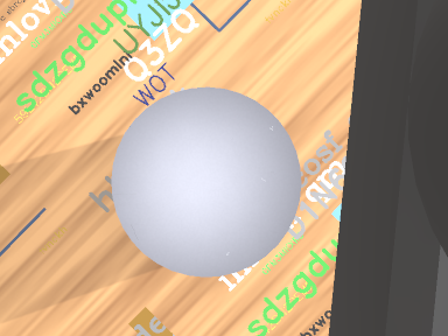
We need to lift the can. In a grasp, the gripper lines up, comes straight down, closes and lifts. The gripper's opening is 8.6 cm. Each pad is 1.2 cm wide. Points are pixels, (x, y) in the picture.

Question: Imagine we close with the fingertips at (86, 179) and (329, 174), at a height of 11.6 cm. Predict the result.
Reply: It's held firmly, and lifts cleanly.
